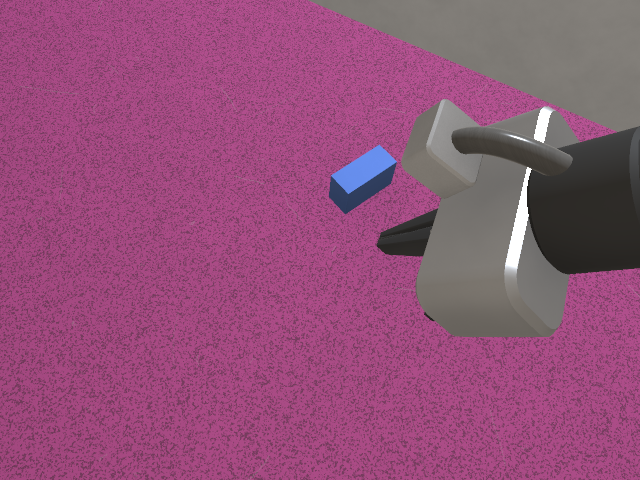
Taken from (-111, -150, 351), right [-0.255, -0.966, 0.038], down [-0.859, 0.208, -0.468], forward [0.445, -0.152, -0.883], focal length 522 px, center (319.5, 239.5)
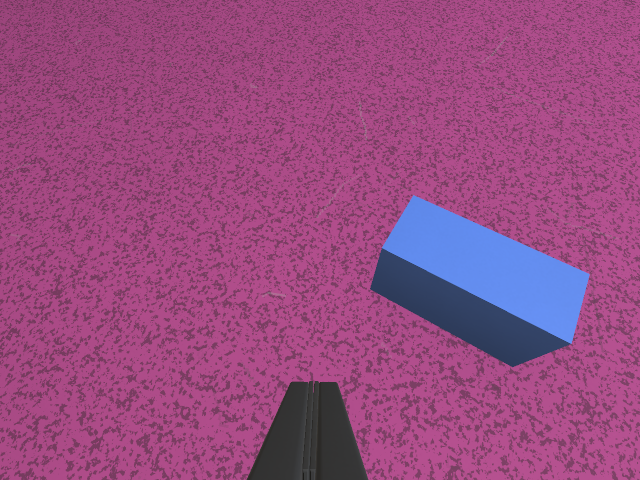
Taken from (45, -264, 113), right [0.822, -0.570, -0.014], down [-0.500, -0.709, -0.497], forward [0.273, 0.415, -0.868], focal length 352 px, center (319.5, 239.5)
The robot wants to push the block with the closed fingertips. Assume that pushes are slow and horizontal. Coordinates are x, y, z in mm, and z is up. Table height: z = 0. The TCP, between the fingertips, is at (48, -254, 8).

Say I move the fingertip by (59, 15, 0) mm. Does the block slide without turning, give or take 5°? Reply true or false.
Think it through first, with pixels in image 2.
The push goes from (314, 400) to (434, 247).
In image 2, it goes mostly up.
The center of mass is at (463, 282). Projected to the push's height, it's at (456, 290).
The push's line passes left of the center of mass.
Pushing up, left of the center of mass, turns it clockwise.
Answer: false
